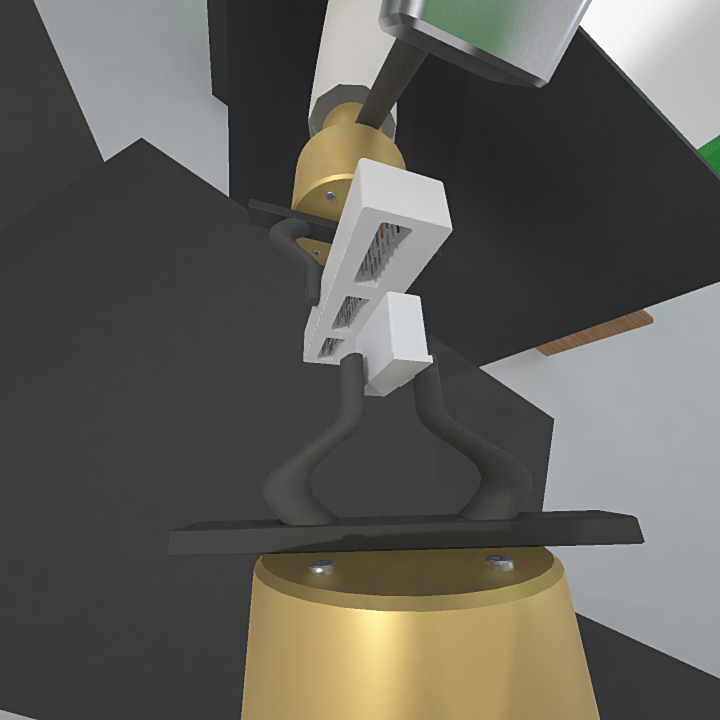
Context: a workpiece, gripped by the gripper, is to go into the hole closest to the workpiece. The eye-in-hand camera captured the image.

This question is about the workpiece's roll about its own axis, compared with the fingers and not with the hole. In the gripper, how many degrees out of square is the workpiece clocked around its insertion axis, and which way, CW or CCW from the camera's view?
20° CW
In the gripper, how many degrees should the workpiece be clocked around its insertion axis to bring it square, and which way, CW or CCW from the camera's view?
20° CCW
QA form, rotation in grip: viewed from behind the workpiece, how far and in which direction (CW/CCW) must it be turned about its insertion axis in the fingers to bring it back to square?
20° CCW
